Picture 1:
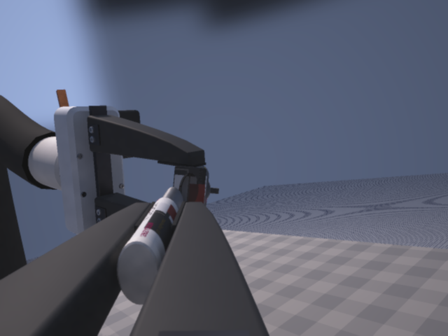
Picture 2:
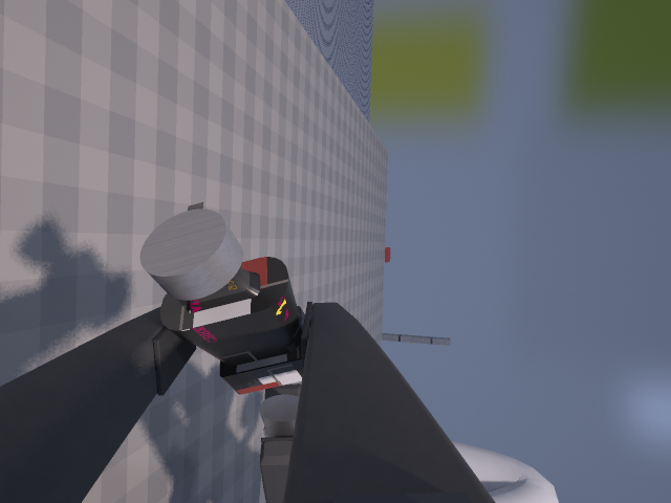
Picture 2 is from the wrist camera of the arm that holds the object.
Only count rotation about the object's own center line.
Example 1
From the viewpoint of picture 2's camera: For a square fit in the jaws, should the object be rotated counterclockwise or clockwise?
Clockwise
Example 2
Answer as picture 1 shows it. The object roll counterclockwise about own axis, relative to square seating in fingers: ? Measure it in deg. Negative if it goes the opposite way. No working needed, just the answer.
-5
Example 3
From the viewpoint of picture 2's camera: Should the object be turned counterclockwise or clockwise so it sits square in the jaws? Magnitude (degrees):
Clockwise, 5°
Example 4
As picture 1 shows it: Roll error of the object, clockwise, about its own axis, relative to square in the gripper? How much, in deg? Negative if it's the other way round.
5
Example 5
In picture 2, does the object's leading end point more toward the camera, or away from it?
Away
